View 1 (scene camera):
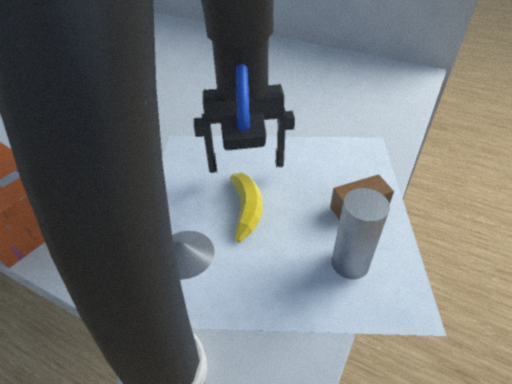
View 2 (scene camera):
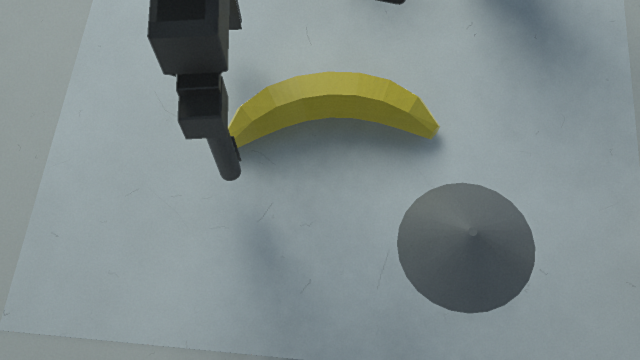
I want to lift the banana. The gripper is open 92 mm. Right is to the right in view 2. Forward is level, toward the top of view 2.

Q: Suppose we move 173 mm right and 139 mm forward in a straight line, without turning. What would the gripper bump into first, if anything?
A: The banana
